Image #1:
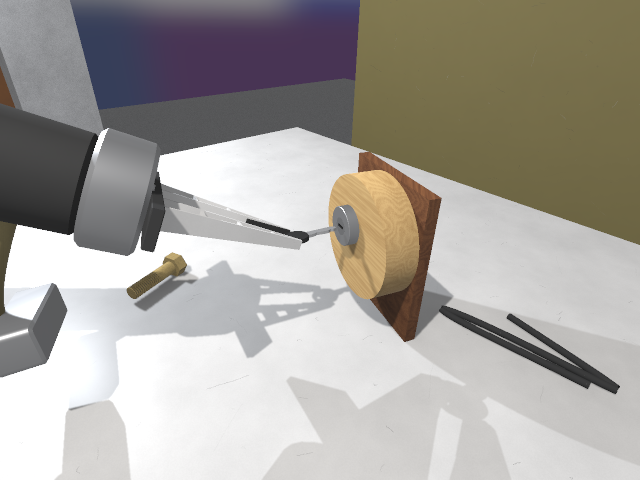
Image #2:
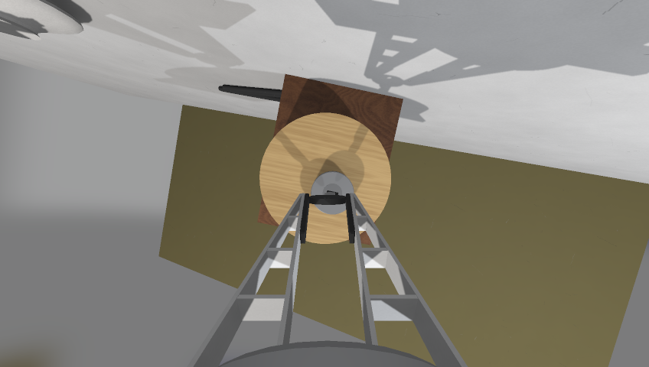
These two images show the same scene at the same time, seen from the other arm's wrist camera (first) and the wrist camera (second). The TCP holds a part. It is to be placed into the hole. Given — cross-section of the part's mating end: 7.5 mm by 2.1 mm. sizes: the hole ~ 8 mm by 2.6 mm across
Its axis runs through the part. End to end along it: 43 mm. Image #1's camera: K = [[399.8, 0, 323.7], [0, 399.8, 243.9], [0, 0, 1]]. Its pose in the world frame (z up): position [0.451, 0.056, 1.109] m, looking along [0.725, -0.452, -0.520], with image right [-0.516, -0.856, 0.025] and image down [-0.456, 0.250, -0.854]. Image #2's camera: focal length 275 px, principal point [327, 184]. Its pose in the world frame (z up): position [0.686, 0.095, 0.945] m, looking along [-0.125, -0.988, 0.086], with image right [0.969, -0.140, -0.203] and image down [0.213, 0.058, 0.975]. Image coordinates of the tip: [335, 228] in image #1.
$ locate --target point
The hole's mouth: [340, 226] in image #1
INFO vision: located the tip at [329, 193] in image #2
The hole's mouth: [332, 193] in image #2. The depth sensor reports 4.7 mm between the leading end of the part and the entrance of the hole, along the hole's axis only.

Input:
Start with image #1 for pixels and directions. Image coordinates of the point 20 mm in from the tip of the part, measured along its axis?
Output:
[310, 234]

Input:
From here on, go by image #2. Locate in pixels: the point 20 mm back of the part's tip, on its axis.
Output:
[328, 196]

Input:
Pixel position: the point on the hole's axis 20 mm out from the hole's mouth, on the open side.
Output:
[333, 197]

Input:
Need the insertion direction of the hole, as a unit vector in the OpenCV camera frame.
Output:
[0.00, -0.09, 1.00]

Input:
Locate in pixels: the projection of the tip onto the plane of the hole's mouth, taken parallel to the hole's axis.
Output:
[329, 192]

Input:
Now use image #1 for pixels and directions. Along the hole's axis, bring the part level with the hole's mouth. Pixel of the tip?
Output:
[341, 227]

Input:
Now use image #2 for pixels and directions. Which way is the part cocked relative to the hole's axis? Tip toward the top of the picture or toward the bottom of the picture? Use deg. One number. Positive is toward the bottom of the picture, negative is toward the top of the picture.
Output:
1

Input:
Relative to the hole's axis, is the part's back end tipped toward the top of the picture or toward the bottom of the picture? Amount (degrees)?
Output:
1° up

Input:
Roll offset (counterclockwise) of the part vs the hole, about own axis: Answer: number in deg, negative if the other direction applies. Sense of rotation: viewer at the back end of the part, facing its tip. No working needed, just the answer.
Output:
12

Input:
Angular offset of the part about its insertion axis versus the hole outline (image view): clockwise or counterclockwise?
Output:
counterclockwise

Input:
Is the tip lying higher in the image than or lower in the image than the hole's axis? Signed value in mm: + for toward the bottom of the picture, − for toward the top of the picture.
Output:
-0.3

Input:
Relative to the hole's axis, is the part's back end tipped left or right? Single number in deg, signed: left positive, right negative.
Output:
3

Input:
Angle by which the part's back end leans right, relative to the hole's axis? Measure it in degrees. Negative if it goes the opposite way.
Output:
-3

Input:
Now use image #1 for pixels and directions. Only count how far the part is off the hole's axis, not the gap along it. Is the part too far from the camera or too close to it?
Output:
Too close to the camera, by 1.6 mm.

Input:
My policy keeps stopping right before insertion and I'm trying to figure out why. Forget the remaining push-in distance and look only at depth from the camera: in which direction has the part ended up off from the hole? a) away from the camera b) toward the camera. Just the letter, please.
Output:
b
